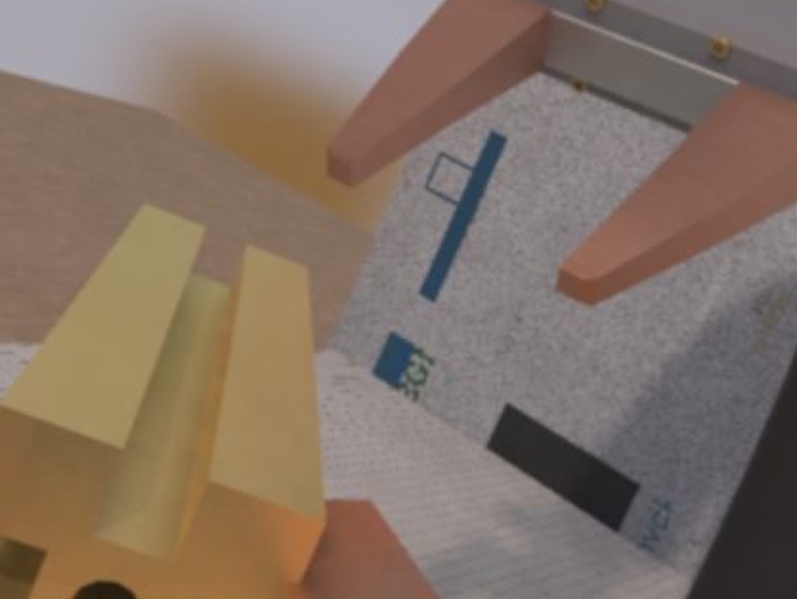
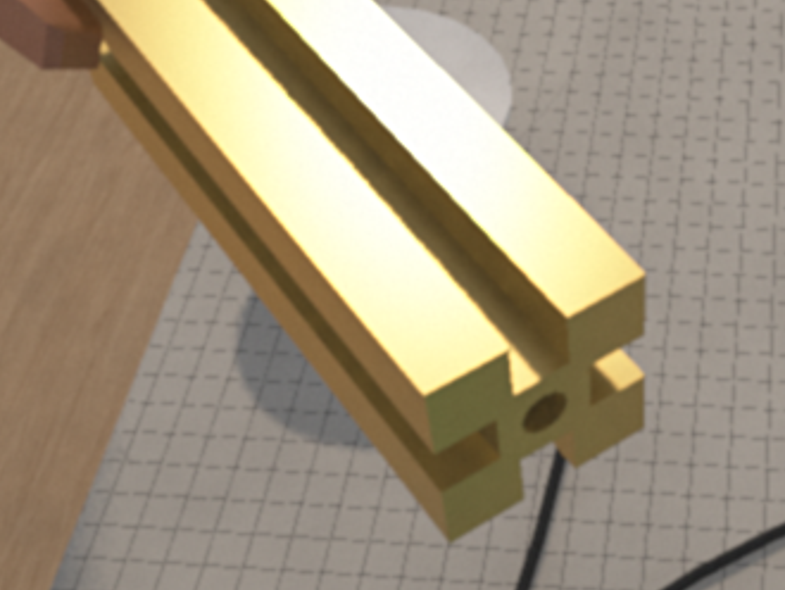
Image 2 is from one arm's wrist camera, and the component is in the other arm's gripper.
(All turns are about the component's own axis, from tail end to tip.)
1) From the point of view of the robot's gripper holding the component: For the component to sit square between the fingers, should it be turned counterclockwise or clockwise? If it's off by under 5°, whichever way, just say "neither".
Counterclockwise
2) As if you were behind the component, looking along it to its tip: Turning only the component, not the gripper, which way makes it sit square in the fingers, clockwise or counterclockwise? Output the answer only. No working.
Counterclockwise
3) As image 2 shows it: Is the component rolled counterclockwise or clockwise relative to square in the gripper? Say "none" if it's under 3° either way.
Counterclockwise
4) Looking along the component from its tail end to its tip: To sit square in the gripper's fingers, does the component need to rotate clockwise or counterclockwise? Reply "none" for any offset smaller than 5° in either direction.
Counterclockwise
